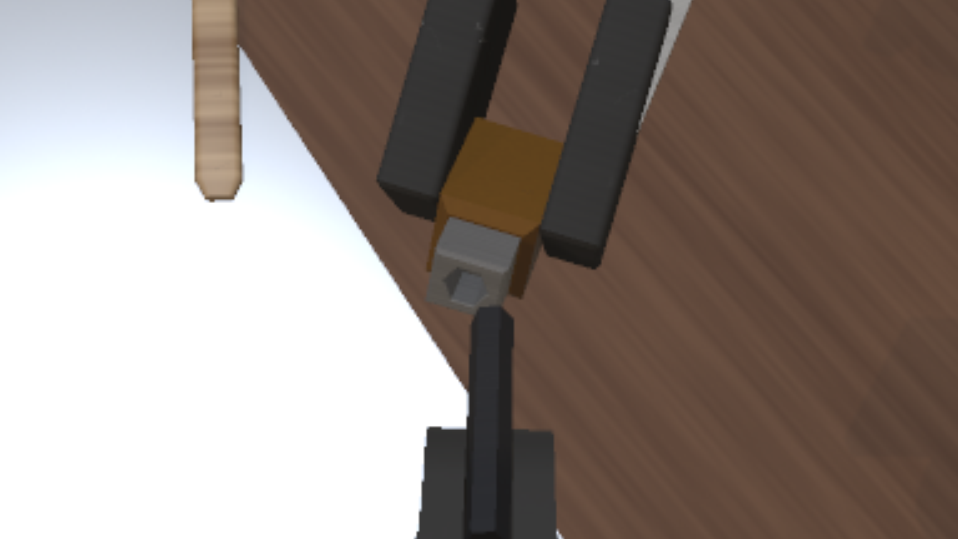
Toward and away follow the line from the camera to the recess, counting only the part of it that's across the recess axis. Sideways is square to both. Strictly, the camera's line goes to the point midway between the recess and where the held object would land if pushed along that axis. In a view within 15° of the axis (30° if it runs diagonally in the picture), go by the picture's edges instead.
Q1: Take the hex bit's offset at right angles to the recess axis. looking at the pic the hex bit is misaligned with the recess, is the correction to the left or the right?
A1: to the left
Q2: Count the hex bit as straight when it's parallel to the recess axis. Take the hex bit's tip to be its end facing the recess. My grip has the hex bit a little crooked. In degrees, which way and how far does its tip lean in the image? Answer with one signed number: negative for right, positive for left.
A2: 12°
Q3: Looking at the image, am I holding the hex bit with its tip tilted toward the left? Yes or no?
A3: Yes
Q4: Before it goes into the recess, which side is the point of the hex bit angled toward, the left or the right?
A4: It's angled toward the left.
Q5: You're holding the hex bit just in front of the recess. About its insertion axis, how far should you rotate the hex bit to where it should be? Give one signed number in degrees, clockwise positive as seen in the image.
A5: +19°
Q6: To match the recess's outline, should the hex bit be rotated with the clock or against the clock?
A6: with
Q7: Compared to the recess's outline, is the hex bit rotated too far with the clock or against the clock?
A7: against
